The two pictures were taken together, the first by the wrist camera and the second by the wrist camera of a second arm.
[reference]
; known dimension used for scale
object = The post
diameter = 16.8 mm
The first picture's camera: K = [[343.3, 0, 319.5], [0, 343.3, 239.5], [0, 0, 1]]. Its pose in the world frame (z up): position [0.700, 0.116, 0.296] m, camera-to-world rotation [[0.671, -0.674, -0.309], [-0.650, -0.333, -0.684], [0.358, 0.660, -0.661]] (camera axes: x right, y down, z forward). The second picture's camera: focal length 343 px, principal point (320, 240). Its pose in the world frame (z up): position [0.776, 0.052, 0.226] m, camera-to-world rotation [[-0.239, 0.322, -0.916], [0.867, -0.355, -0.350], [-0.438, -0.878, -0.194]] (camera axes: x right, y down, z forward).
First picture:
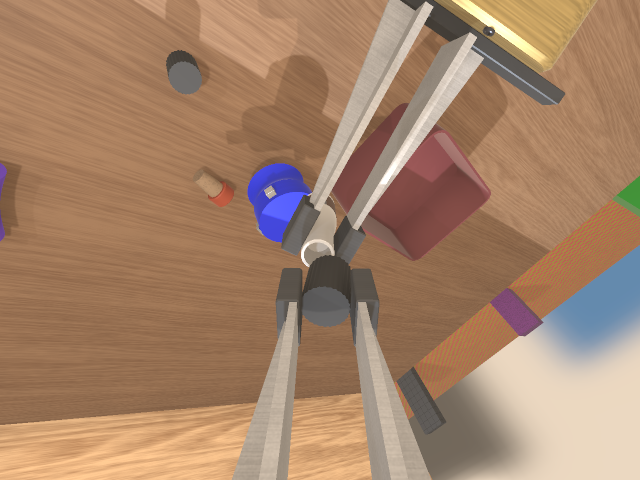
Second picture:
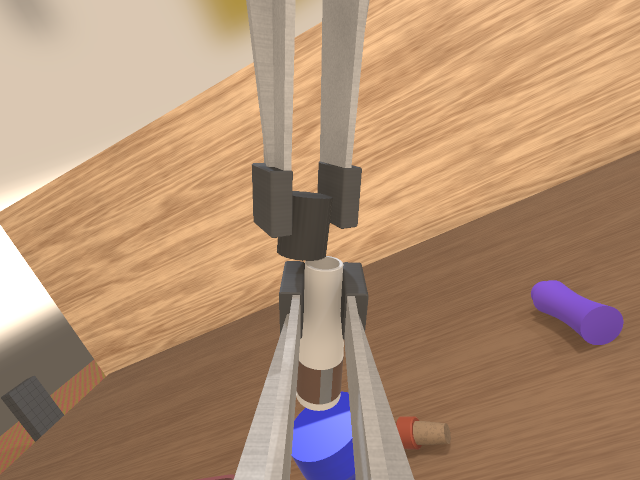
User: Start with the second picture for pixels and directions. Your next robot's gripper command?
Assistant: Swing the grasped piece's tail end 4° left and 6° towards the camera, pivoting on its leading end. Move the grasped piece 10 mm right and 6 mm towards the camera. Then slide it straight on.
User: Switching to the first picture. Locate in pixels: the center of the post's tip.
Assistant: (317, 255)
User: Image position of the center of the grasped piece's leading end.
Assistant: (330, 274)
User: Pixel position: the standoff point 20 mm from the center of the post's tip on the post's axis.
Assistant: (317, 275)
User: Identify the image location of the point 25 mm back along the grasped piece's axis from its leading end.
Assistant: (325, 305)
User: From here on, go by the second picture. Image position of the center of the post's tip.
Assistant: (324, 262)
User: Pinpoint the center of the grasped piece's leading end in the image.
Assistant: (301, 253)
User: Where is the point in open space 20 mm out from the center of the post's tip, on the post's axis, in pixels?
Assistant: (326, 218)
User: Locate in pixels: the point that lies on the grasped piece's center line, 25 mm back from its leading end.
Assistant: (307, 198)
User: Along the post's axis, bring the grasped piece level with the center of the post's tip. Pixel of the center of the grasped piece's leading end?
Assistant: (301, 256)
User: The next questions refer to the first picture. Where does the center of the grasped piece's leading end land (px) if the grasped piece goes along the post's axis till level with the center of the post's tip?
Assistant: (330, 272)
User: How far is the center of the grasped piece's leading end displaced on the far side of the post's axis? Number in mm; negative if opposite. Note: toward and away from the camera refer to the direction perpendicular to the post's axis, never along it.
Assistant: 10
